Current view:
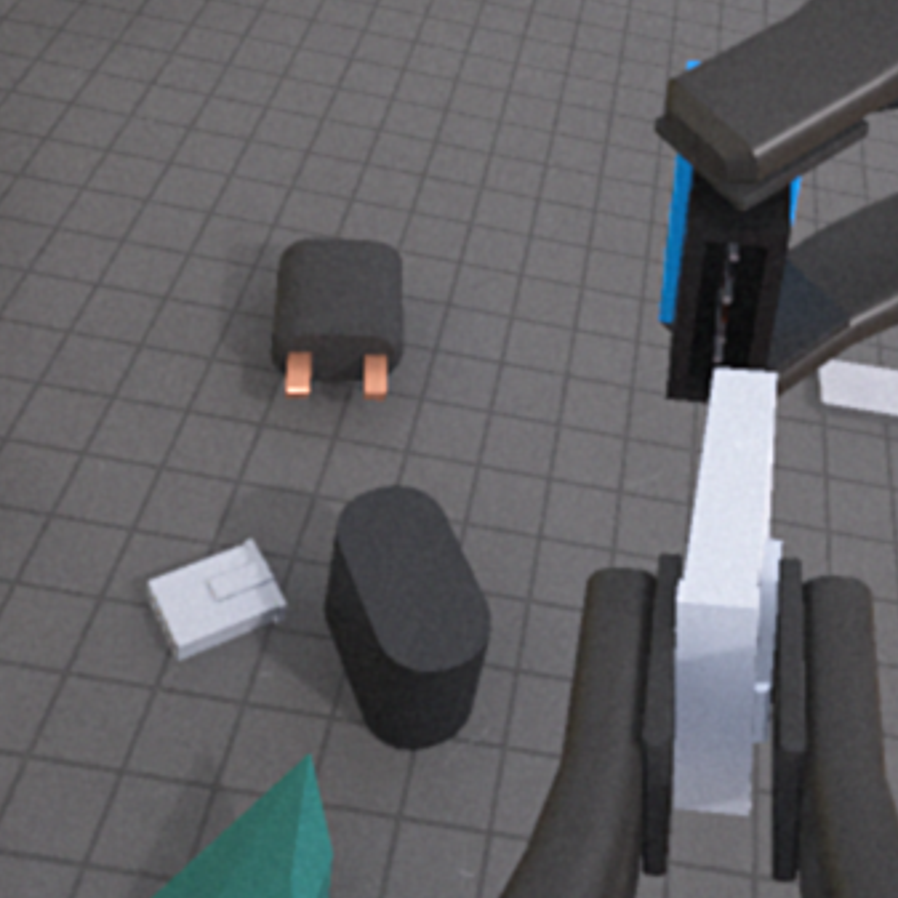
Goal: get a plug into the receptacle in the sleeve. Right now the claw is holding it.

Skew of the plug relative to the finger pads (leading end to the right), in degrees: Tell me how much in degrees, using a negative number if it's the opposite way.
3.5
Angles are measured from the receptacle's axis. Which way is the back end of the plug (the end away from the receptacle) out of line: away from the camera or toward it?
Toward it
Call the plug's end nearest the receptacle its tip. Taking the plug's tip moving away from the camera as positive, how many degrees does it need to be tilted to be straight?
-9.5°
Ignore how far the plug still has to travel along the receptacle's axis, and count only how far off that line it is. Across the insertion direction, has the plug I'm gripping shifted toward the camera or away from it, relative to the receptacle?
It has shifted away from the camera.
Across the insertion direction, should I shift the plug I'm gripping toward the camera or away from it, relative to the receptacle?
I should shift it toward the camera.
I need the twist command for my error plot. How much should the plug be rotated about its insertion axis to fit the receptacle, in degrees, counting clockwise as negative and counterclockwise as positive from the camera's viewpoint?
-5.4°
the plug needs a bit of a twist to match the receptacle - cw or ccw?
cw
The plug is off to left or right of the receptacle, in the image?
Right
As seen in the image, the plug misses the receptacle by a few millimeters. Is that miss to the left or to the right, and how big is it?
To the right, 2 mm
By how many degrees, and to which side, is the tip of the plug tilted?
3.4° to the right
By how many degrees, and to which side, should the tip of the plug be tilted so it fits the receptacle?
3.4° to the left
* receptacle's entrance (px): x=725, y=321
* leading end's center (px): x=742, y=459
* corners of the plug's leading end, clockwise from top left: x=715, y=366, x=776, y=371, x=768, y=546, x=710, y=541
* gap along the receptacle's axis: 16 mm
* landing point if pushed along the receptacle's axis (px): x=746, y=328
